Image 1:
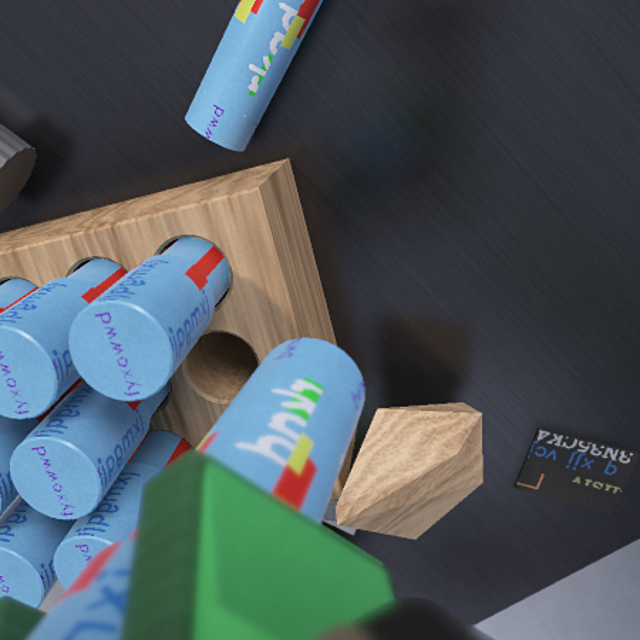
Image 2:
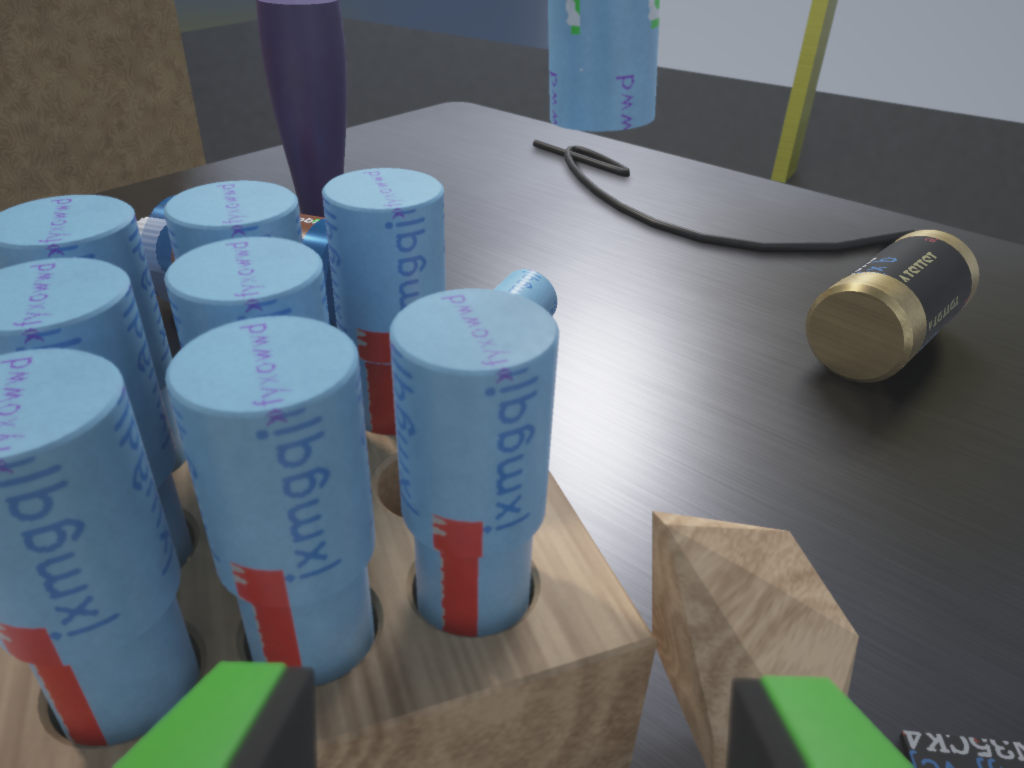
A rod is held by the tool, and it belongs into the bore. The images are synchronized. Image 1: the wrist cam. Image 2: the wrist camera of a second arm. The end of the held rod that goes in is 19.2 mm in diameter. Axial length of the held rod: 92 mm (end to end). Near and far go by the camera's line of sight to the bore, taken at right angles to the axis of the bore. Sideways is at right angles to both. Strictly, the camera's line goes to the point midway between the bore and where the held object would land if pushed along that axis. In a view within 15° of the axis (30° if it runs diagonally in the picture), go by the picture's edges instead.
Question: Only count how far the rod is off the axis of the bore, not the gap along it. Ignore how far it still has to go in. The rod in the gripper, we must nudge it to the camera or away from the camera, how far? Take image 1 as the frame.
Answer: Away from the camera, 39 mm.
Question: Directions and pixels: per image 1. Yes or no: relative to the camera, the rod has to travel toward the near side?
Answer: No
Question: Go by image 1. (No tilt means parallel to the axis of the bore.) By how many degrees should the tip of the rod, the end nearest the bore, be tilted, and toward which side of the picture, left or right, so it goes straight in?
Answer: 5.1° to the left
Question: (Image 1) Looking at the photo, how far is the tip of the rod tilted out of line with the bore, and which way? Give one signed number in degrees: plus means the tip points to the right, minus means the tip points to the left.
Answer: 5.1°
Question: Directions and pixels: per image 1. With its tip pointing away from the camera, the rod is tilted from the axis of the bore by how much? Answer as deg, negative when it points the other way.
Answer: 0.6
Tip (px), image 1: (310, 389)
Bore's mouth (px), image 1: (220, 367)
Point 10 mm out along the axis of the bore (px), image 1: (211, 383)
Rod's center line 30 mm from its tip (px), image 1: (262, 477)
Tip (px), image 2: (602, 118)
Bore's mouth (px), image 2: (430, 480)
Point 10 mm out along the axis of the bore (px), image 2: (428, 440)
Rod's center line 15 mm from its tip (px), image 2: (603, 29)
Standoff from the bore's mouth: 63 mm
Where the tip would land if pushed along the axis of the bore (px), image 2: (575, 393)
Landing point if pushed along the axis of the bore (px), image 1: (345, 277)
